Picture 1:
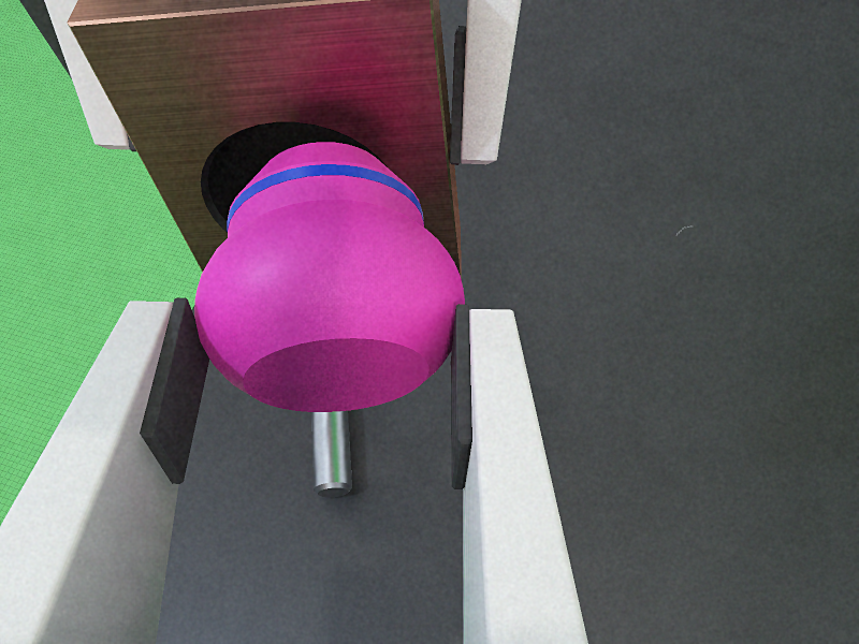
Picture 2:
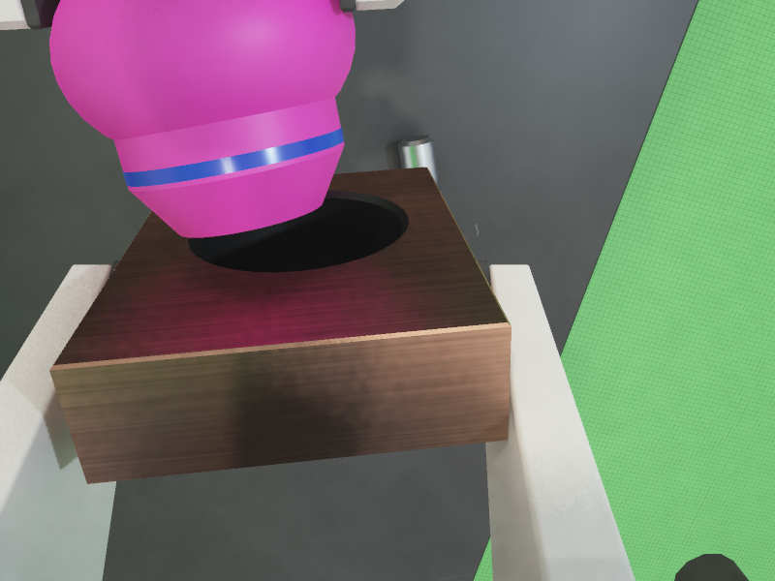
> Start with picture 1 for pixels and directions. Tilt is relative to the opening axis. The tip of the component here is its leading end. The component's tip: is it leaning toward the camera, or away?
toward
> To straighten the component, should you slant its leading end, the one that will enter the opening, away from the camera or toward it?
away
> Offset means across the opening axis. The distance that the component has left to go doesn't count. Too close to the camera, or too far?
Too close.
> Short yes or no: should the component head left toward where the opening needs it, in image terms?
Yes
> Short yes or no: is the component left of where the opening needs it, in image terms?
No
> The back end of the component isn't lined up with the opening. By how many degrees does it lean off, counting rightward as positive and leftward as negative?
+9°
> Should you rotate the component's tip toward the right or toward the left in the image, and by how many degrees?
Toward the right, 9°
